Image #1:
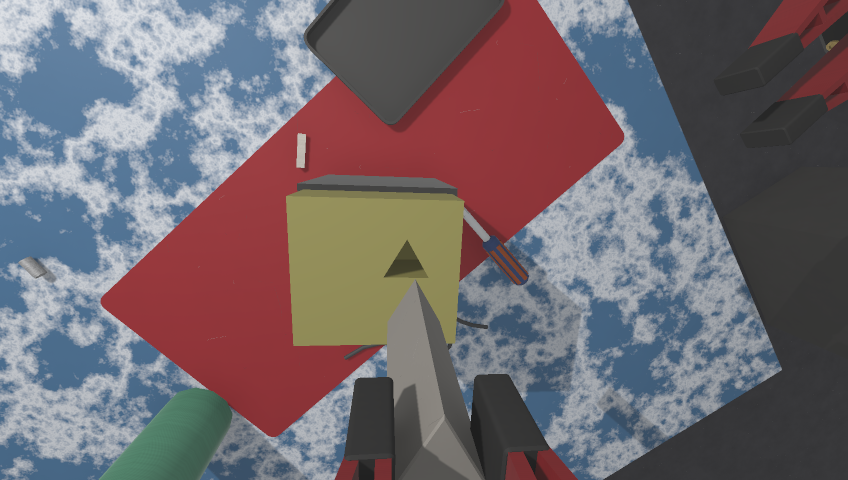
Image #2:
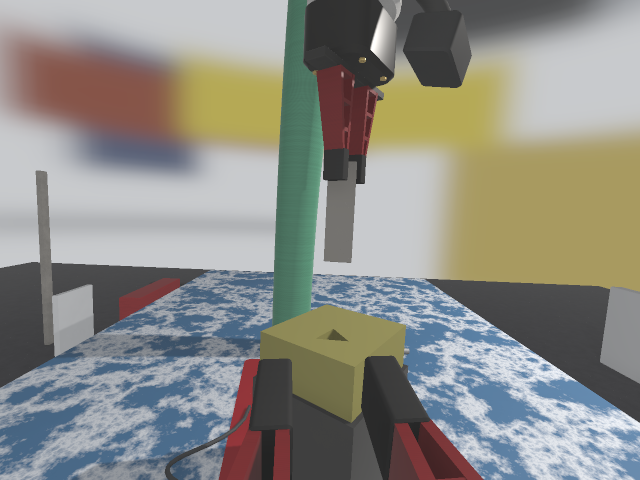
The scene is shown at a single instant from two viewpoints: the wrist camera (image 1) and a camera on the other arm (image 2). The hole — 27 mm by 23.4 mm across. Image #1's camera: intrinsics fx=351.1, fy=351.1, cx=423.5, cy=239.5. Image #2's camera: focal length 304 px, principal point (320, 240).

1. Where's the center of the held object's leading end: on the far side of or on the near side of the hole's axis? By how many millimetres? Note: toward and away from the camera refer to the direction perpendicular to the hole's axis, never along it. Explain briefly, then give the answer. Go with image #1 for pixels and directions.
Image #1: tip at (414, 307), hole at (406, 265)
Image #2: tip at (337, 260), hole at (332, 336)
Let g be the gap along the axis, d the offset away from image #1's camera, and s the offset to the right in image #1
s ≈ 0.2 mm
In image #1 it looks 17.7 mm out along the axis: 0.3 g + 0.95 d = 17.7
In image #2 it looks 57.9 mm out along the axis: 0.92 g + 0.14 d - 0.37 s = 57.9
Solving: g = 63.2 mm, d = -1.3 mm
So: 1.3 mm to the near side
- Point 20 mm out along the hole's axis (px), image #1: (408, 276)
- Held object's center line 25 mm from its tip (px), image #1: (419, 337)
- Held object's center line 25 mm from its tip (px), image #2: (339, 230)
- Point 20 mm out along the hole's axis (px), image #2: (333, 312)
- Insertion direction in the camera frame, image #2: [-0.04, 0.99, 0.10]
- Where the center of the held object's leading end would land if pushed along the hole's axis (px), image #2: (333, 336)
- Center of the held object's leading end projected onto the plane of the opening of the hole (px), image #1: (406, 262)
